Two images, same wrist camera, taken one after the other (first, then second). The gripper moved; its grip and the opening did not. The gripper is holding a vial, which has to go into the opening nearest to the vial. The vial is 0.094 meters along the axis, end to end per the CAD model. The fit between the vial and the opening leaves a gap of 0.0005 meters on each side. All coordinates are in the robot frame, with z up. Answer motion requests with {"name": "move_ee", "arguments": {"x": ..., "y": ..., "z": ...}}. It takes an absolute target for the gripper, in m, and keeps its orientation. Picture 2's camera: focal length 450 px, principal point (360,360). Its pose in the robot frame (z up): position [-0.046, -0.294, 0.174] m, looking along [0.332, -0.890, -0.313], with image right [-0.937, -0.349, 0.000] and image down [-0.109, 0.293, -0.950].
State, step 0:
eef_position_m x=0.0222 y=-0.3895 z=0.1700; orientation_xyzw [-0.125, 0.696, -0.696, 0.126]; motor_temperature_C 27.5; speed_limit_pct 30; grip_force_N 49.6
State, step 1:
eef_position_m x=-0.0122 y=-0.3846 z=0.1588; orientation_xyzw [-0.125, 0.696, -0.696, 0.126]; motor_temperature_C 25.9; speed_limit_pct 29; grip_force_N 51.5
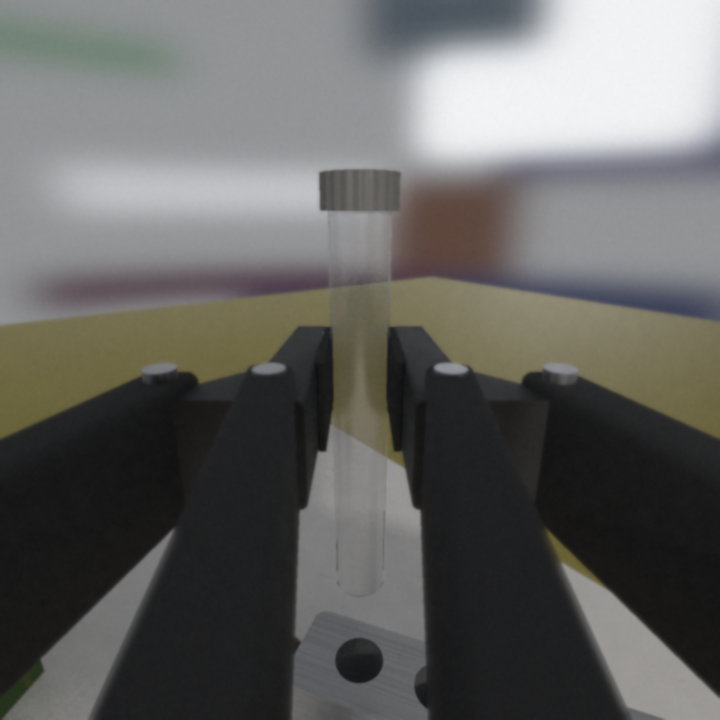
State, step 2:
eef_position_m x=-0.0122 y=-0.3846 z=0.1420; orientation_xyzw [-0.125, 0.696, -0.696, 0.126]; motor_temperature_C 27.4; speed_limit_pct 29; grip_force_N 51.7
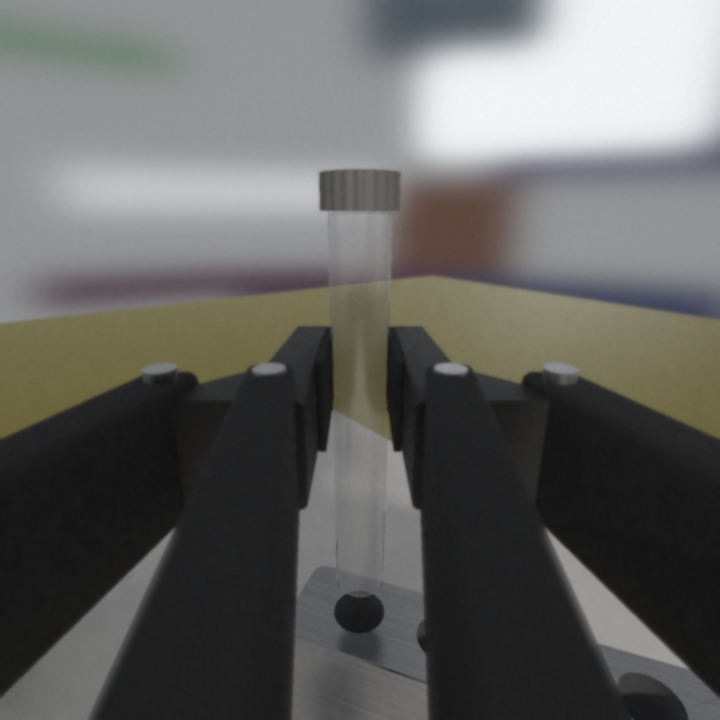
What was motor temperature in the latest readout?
27.4 C

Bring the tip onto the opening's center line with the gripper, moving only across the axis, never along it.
{"name": "move_ee", "arguments": {"x": -0.0118, "y": -0.3848, "z": 0.1420}}

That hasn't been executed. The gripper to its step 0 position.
{"name": "move_ee", "arguments": {"x": 0.0222, "y": -0.3895, "z": 0.1700}}

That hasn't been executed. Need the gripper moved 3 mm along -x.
{"name": "move_ee", "arguments": {"x": -0.0152, "y": -0.3846, "z": 0.1420}}
